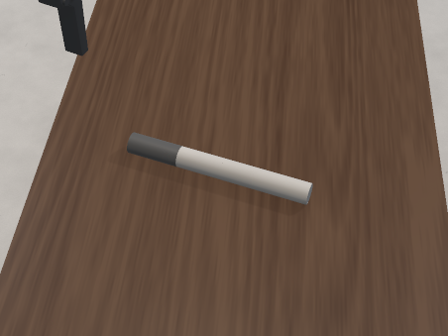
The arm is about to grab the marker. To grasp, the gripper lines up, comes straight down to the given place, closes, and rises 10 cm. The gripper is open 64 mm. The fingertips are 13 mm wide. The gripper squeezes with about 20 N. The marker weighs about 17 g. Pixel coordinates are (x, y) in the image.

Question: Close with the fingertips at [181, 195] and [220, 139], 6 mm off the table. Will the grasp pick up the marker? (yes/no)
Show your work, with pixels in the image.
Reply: Way in: clear.
The fingers overlap it by 11 mm from their tips.
Width at the pads: 16 mm
Once gripped, the pads press on it head-on.
Weight: about 17 g
Center of mass: [216, 167], 11 mm horizontally from the middle of where it's gripped
The pads can hold that.
Answer: yes
